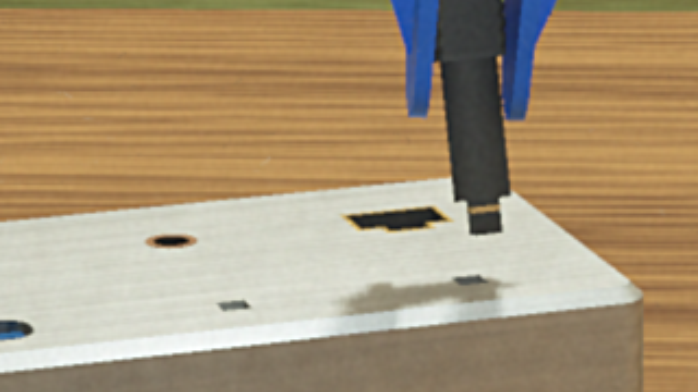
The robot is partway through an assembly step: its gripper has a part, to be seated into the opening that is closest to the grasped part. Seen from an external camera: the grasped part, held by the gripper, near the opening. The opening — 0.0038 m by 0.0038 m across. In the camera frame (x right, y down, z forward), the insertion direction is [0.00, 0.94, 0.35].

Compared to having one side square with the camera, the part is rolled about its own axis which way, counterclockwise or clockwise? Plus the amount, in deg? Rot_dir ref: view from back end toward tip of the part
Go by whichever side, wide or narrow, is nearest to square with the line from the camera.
Unclear from this view: somewhere between 8.0 deg counterclockwise and 45.0 deg counterclockwise. I'd look again from closer, or from another side.
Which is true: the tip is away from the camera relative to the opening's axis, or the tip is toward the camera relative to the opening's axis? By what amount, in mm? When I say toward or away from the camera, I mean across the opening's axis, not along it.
1.3 mm away
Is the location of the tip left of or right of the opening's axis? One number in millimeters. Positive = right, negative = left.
+2.2
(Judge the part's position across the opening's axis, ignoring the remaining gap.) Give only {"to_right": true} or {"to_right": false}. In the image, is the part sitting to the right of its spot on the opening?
{"to_right": true}
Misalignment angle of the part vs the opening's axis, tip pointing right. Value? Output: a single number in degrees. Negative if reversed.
+5.3
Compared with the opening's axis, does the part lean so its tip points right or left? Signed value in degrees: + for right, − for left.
+5.3
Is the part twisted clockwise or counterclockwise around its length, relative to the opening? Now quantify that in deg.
Hard to tell from this view: somewhere between 11.0 deg clockwise and 26.0 deg counterclockwise. A closer look or another angle would help.
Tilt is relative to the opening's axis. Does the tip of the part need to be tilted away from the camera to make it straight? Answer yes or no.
yes
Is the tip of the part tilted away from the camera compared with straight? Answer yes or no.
no
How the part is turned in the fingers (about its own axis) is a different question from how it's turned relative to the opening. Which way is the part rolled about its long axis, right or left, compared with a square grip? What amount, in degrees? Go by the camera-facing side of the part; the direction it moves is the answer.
Unclear from this view: somewhere between 17.0 deg left and 20.0 deg right. A closer look or another angle would help.
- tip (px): (486, 234)
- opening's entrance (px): (469, 280)
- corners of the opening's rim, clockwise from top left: (450, 277), (479, 274), (488, 282), (460, 285)
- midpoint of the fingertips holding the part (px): (463, 107)
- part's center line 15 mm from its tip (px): (474, 115)
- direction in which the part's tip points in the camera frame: [0.10, 0.99, 0.12]
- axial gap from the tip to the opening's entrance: 5.7 mm
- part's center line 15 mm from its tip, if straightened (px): (485, 118)
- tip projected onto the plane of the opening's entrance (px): (486, 277)
